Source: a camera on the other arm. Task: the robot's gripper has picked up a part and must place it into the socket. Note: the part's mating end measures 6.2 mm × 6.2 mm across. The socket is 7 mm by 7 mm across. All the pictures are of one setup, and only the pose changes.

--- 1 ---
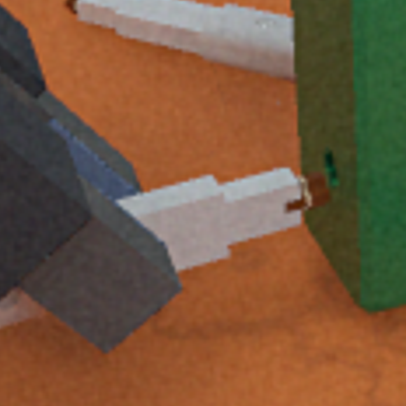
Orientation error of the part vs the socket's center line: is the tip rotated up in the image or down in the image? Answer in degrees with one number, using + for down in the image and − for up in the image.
-3
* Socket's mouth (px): [330, 168]
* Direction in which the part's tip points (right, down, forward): [0.91, -0.28, 0.32]
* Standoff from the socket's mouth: 0.23 cm

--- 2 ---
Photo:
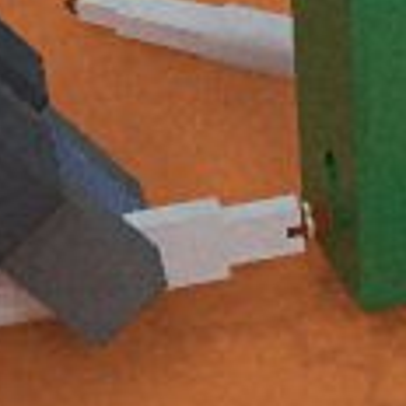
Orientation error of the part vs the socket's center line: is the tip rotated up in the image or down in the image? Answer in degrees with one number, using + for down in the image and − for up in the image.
2
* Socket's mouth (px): [330, 168]
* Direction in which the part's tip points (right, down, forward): [0.97, -0.19, 0.14]
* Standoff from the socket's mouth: 0.05 cm

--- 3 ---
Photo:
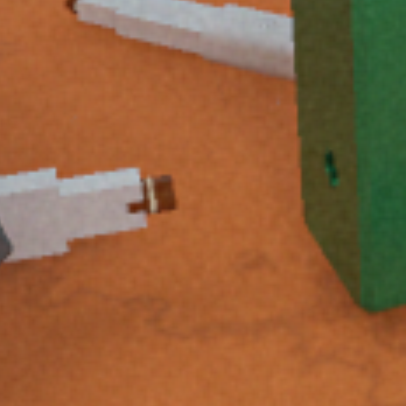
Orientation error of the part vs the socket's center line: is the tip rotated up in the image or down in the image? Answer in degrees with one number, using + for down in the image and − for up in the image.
3
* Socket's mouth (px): [330, 168]
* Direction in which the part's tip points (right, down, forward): [0.97, -0.16, 0.16]
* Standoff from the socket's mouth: 2.96 cm

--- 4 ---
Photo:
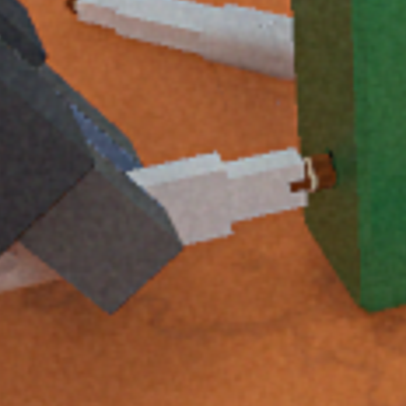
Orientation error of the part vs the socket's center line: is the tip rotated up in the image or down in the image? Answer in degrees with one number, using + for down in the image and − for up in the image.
0
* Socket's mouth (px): [330, 168]
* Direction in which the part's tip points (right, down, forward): [0.94, -0.23, 0.25]
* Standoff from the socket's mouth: 0.02 cm

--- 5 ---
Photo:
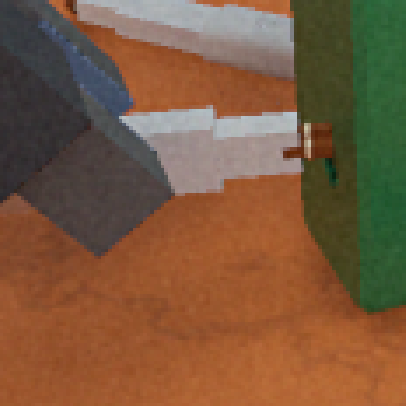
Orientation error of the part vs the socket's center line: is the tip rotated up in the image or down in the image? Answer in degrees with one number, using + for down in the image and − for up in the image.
7
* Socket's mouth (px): [330, 168]
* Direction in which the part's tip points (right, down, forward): [1.00, -0.08, -0.04]
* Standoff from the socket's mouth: 0.18 cm
